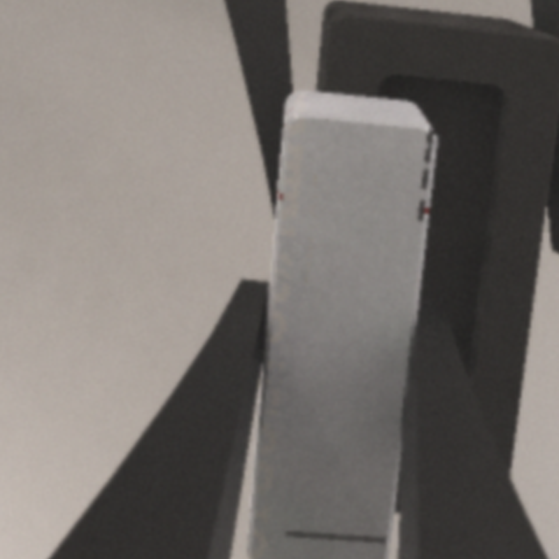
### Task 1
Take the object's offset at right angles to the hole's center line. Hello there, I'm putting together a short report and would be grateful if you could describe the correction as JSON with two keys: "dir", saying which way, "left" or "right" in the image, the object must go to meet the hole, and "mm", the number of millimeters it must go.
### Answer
{"dir": "right", "mm": 11.8}

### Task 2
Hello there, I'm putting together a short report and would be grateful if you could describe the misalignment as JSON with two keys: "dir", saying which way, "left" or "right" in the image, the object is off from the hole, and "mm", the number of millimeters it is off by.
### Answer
{"dir": "left", "mm": 11.8}

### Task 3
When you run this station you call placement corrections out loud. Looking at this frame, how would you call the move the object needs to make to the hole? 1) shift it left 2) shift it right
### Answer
2
